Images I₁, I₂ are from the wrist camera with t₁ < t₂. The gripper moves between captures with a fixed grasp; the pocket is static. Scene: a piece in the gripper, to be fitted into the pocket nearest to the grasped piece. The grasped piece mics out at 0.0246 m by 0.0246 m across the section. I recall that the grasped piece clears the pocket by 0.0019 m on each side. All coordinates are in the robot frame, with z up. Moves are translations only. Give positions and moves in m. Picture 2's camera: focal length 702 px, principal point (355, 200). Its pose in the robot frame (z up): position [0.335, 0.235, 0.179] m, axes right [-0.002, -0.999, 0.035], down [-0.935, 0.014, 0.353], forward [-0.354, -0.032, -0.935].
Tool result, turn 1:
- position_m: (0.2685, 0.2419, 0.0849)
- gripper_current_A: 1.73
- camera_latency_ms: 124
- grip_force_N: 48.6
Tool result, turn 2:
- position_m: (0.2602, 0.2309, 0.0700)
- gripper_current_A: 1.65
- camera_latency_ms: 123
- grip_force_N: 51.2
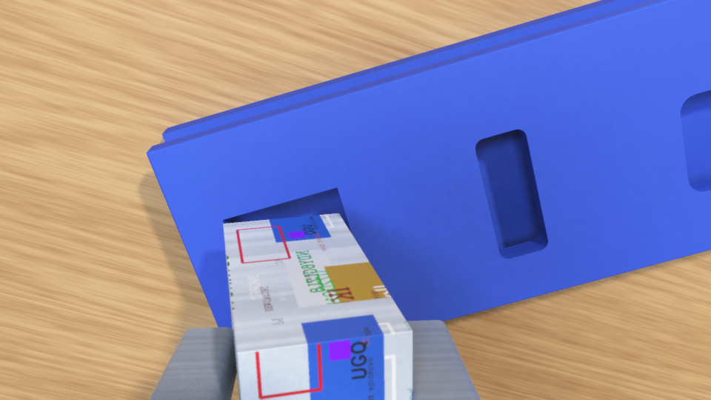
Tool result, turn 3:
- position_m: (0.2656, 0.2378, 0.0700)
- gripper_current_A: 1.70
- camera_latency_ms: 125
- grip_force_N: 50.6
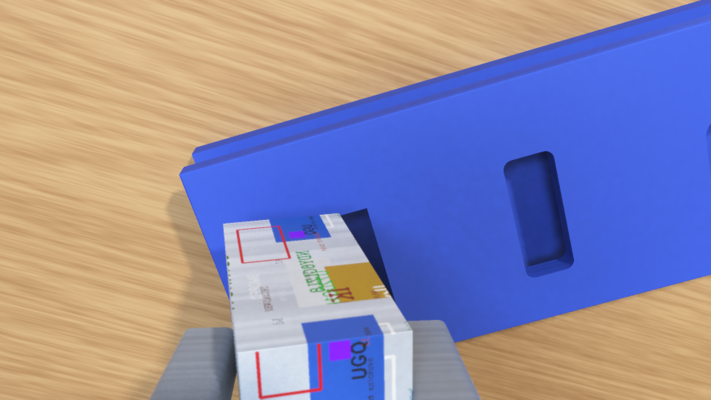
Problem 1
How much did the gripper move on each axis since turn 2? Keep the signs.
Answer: (0.0054, 0.0069, 0.0000)

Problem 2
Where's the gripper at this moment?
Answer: (0.2656, 0.2378, 0.0700)
